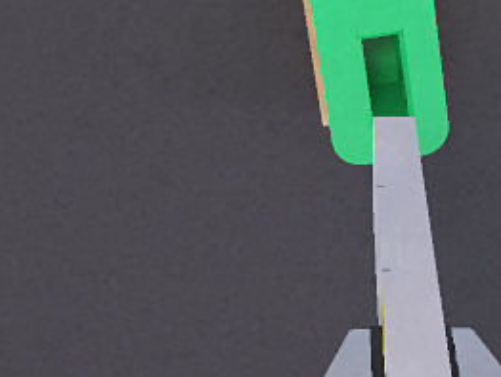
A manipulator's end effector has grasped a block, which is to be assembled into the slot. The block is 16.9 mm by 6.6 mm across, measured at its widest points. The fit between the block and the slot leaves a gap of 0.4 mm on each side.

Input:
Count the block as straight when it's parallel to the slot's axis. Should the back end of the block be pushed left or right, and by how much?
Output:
Right, 4°

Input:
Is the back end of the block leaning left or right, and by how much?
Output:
Left, 4°

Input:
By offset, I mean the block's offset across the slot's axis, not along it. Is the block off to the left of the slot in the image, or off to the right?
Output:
It's off to the left.

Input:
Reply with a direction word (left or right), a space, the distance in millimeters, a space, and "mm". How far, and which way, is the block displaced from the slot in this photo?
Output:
left 2.4 mm

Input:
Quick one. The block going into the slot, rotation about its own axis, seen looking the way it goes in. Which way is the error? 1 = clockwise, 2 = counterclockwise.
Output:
1

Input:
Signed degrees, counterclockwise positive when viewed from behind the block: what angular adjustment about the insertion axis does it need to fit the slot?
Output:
+7

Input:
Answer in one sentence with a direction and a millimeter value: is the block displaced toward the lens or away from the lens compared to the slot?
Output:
It is displaced 0.9 mm toward the lens.

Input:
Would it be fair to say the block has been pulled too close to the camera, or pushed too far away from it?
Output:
pulled
